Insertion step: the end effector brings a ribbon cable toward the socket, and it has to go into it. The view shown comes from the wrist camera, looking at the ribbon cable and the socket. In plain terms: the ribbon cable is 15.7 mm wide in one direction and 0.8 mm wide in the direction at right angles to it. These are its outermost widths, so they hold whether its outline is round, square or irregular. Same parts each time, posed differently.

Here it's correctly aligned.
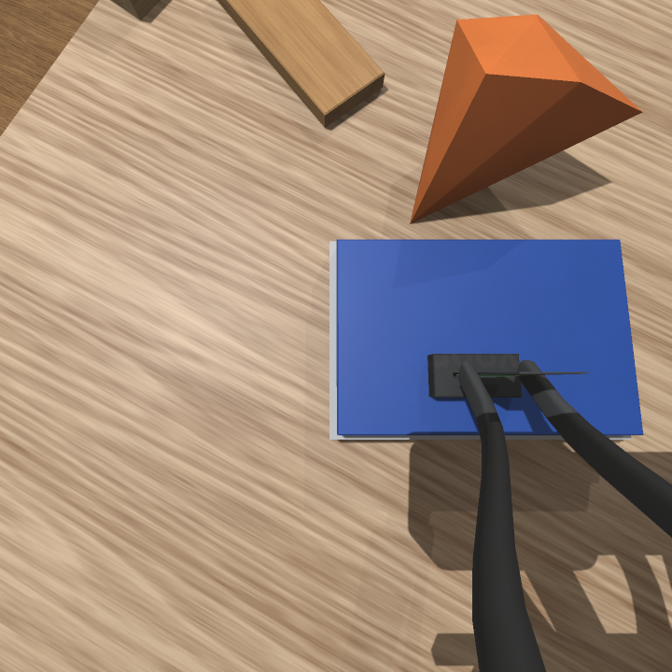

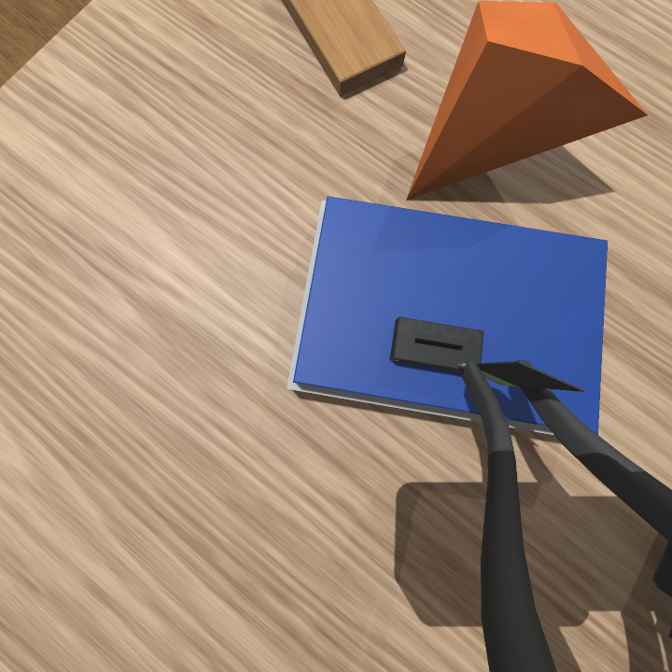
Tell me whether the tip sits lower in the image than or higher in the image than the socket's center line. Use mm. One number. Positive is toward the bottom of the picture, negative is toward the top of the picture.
12.7
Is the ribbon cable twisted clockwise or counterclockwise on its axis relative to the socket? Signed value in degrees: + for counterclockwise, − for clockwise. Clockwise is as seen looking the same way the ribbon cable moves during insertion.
-15
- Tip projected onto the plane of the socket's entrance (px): (478, 374)

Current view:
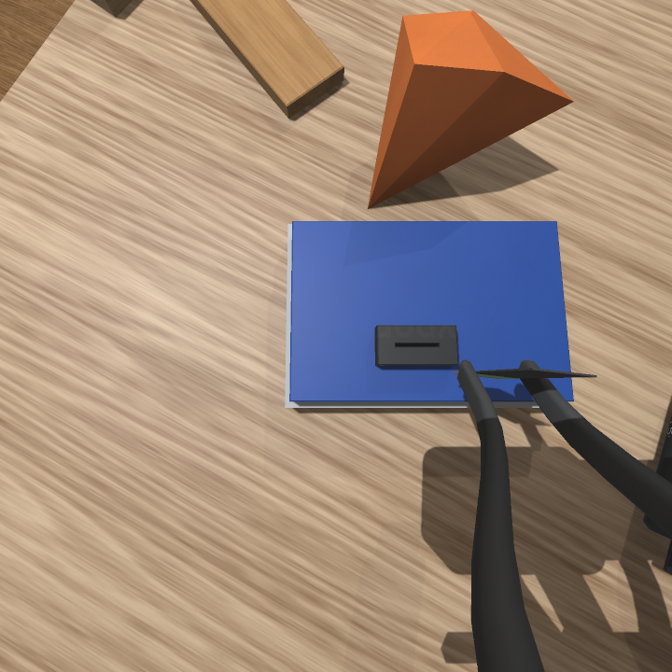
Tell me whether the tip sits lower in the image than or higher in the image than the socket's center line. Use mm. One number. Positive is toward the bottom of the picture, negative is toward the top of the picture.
14.1
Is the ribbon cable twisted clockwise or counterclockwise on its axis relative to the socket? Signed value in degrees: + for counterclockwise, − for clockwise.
-6
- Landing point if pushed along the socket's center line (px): (464, 375)

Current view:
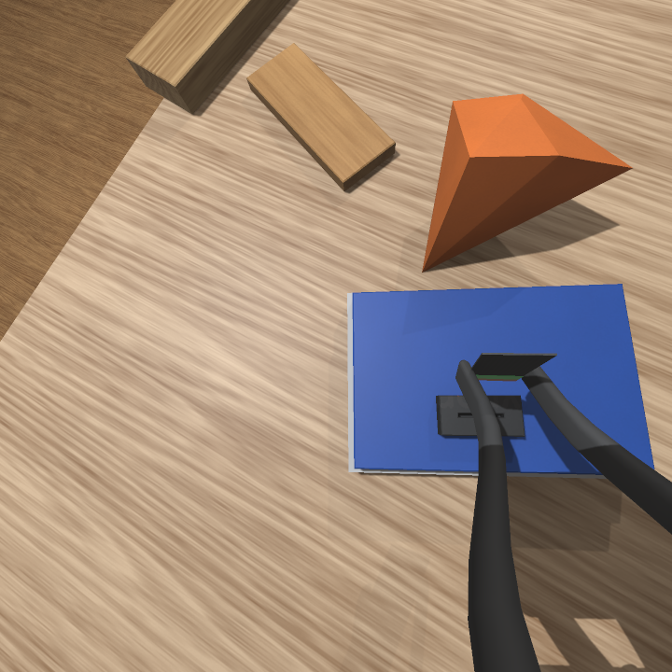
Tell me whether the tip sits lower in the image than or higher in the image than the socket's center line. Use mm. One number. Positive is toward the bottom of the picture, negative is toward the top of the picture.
-12.2
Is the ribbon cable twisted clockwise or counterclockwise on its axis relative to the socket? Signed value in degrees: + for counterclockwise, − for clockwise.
-3
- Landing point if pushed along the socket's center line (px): (475, 382)
